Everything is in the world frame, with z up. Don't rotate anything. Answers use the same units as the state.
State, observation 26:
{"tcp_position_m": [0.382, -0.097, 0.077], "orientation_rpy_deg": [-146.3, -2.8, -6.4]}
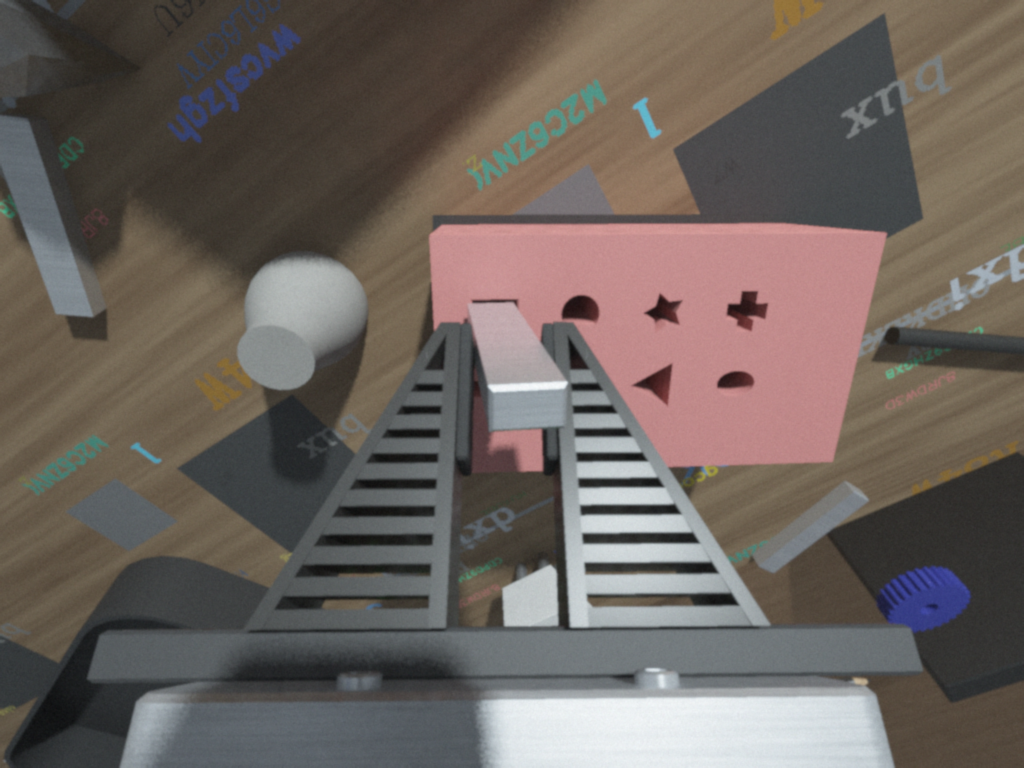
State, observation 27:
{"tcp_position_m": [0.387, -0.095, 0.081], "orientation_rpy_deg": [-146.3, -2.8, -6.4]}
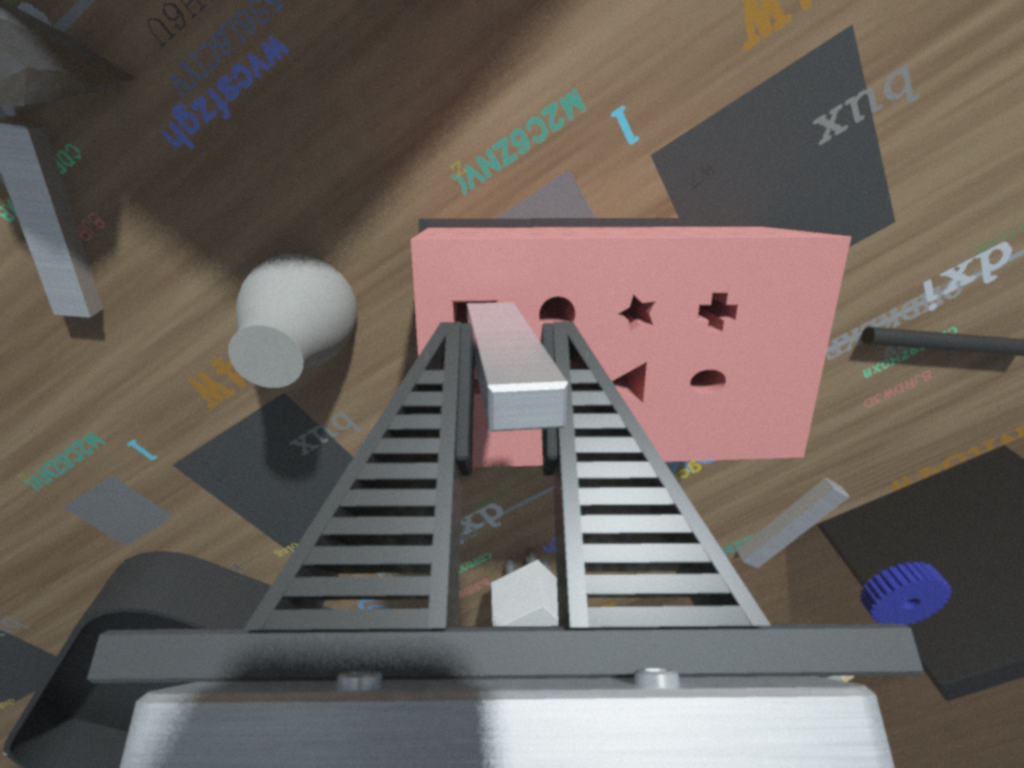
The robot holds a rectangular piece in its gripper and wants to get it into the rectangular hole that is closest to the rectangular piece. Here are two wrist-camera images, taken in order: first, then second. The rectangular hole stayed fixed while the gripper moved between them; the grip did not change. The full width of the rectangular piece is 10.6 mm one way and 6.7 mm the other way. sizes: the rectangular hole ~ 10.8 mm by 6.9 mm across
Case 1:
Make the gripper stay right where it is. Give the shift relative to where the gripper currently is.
[0.000, 0.000, 0.000]
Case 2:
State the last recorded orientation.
[-146.3, -2.8, -6.4]
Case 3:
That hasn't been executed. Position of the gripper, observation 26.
[0.382, -0.097, 0.077]
